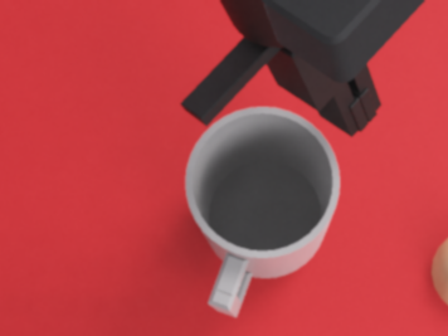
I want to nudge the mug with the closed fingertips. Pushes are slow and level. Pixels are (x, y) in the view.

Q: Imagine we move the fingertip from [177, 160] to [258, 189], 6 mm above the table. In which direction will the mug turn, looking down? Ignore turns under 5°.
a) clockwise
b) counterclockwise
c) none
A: a
